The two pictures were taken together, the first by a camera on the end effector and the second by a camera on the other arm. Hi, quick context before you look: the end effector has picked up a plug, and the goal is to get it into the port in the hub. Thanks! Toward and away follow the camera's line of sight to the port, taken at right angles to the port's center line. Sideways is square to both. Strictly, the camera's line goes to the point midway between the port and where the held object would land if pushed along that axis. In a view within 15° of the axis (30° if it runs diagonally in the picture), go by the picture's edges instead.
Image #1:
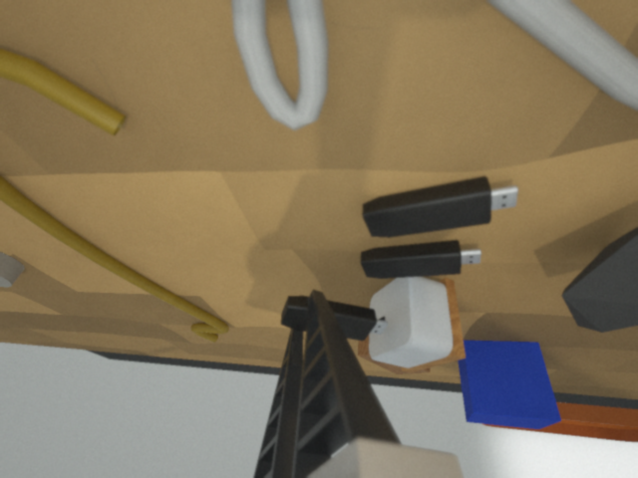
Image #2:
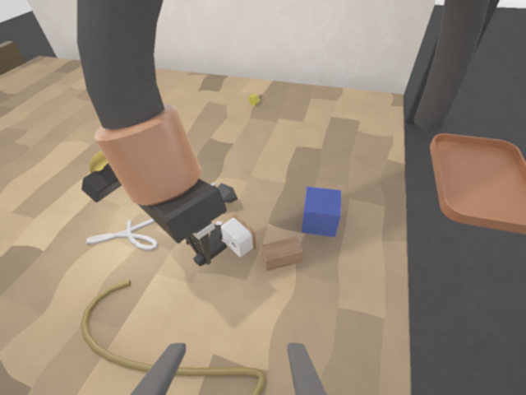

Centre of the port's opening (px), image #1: (380, 321)
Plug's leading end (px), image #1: (383, 327)
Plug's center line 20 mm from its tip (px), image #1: (341, 320)
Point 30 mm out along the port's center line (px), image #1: (321, 305)
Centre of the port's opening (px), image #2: (234, 245)
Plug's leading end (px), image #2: (227, 239)
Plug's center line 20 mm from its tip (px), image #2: (214, 249)
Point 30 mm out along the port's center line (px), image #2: (213, 260)
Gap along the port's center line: 3 mm
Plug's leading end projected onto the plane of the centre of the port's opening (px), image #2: (229, 238)
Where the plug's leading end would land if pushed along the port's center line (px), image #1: (389, 329)
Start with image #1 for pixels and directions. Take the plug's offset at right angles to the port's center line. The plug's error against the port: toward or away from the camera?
Toward
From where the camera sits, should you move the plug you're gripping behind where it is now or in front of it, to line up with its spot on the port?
Behind
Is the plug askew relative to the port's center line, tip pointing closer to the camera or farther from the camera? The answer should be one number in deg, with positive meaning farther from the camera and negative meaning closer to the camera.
-1
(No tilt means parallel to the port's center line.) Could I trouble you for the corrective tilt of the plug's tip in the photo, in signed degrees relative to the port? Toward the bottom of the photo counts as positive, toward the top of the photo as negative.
+4°
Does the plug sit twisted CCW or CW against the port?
It sits twisted 18° CCW.
